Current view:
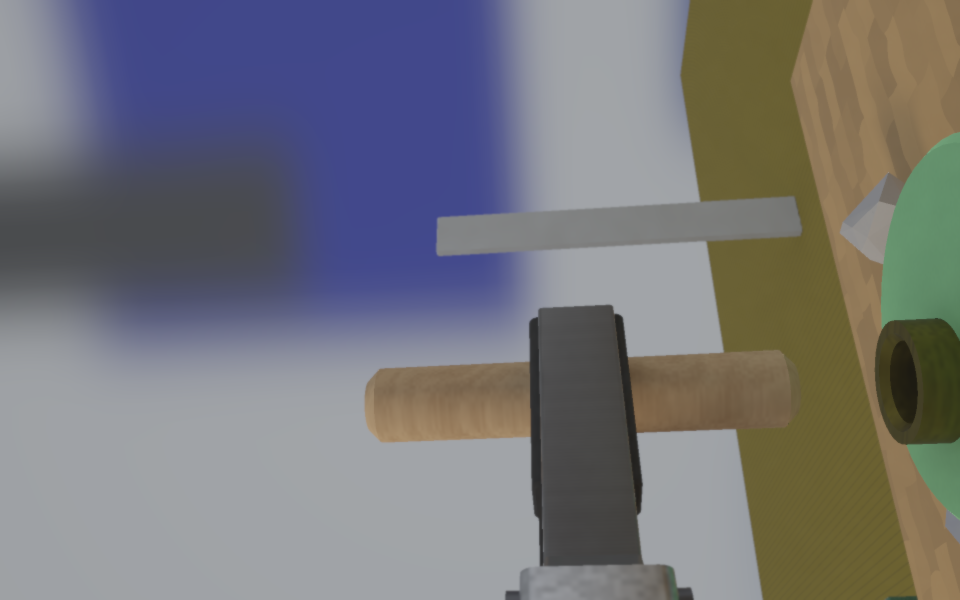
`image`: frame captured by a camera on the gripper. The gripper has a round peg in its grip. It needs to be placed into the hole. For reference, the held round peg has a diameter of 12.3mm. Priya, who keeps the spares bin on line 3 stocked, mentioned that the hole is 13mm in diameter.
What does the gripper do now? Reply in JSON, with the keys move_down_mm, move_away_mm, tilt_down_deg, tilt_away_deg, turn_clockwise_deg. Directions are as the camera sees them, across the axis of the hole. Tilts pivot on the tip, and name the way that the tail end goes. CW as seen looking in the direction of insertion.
{"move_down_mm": -0.3, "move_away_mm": -0.1, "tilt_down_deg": 0, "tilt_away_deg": 0, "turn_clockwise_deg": 0}

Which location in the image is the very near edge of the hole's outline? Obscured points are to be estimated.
(913, 381)

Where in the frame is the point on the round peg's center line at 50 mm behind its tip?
(481, 401)

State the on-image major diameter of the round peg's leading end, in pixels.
52 px

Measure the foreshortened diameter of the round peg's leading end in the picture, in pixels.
13 px

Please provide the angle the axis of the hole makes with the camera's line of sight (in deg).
70°

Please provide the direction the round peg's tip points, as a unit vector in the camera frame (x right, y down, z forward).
[0.99, -0.05, -0.09]

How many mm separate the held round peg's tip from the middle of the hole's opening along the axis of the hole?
15.9 mm

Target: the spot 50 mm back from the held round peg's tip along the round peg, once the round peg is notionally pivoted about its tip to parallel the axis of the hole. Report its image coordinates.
(481, 400)

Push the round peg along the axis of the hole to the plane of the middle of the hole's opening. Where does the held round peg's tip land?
(897, 383)

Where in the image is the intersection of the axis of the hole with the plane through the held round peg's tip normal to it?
(793, 386)
